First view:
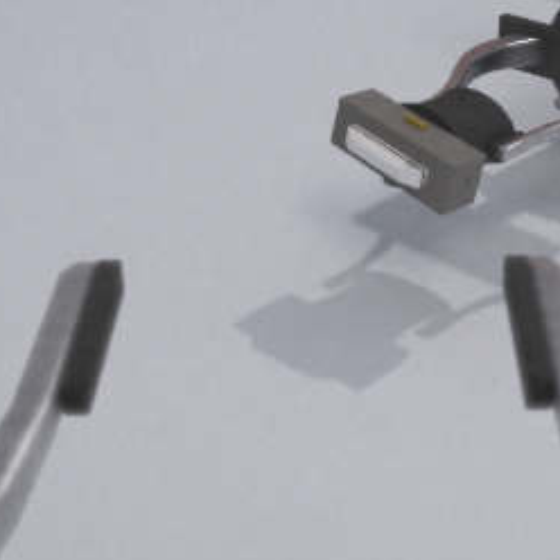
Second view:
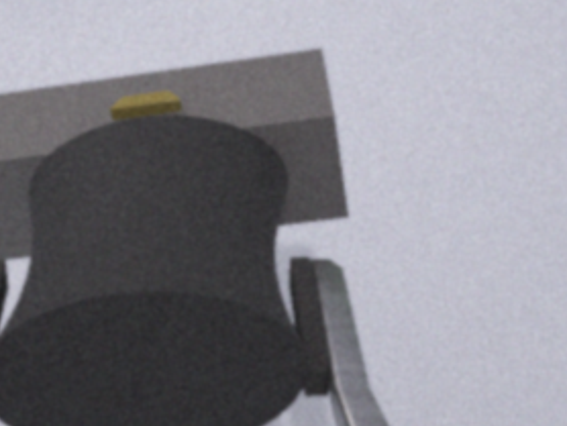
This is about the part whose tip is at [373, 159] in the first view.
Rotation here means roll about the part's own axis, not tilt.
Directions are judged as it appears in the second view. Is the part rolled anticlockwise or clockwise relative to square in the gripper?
anticlockwise
